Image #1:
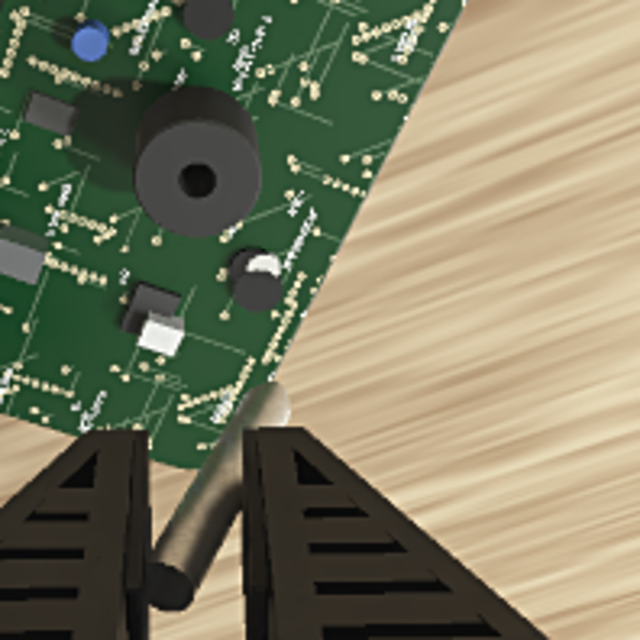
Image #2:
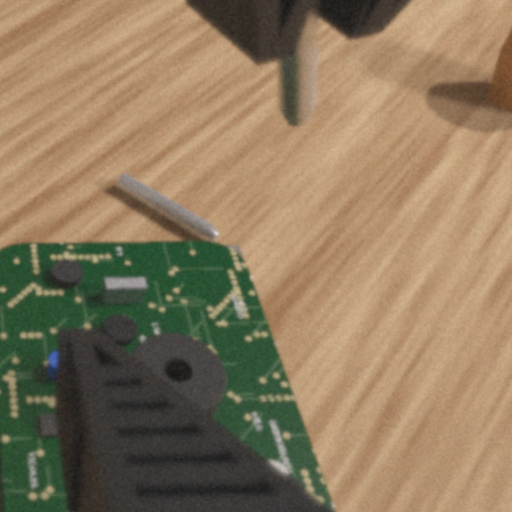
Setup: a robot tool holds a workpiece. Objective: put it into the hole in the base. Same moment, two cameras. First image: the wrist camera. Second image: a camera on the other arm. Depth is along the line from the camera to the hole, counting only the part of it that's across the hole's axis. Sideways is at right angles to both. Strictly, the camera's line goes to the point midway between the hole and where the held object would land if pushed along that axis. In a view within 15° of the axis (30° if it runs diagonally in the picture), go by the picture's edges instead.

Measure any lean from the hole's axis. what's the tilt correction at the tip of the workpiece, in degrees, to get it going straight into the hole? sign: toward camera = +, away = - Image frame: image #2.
+13°

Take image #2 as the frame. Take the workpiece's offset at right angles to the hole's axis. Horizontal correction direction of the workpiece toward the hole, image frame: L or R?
L

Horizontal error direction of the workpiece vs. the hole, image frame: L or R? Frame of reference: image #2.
R

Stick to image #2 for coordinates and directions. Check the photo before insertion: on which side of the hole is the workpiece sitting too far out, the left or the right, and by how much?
The right, 4 mm

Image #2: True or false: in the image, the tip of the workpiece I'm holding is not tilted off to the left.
True

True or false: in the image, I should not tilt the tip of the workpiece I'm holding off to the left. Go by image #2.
False

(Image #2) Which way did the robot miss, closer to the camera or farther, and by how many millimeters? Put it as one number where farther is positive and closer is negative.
+6 mm
